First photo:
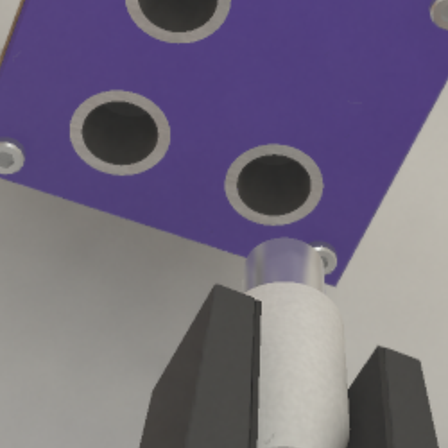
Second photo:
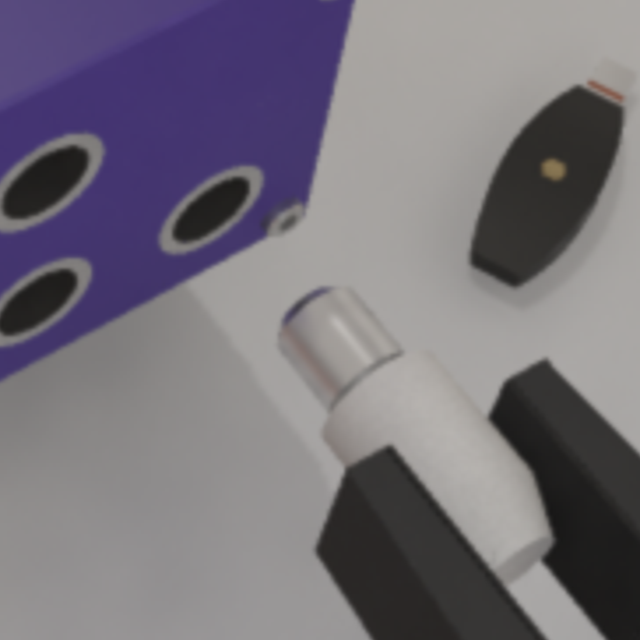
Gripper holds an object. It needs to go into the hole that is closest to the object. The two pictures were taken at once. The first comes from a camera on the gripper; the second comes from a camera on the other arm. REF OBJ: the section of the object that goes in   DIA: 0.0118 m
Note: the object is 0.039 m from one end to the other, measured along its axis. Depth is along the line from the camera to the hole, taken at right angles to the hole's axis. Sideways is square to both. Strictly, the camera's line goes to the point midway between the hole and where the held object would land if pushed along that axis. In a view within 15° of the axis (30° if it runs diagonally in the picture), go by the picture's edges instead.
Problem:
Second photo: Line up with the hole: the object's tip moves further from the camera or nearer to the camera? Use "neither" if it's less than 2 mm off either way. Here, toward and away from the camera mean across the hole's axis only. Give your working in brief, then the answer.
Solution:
The second photo: tip at (307, 308), hole at (211, 210)
The first photo: tip at (283, 262), hole at (274, 185)
Let g be the gap along the axis, d the offset away from the second photo's camera, and s the offset to the right in the second photo
s ≈ 1.6 mm
In the second photo it looks 16.5 mm out along the axis: 0.91 g + 0.4 d = 16.5
In the first photo it looks 11.1 mm out along the axis: 0.59 g + 0.81 d - 0.05 s = 11.1
Solving: g = 17.7 mm, d = 0.9 mm
Answer: neither
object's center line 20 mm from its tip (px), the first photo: (283, 361)
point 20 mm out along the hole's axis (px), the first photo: (272, 268)
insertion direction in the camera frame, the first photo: [-0.01, -0.41, 0.91]
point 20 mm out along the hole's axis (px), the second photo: (306, 329)
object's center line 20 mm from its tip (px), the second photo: (409, 436)
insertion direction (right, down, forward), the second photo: [-0.51, -0.67, 0.54]
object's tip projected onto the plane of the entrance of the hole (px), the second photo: (223, 204)
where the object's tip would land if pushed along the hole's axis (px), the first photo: (284, 189)
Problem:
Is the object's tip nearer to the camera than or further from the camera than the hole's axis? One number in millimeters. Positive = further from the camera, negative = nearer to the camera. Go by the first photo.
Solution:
0.8
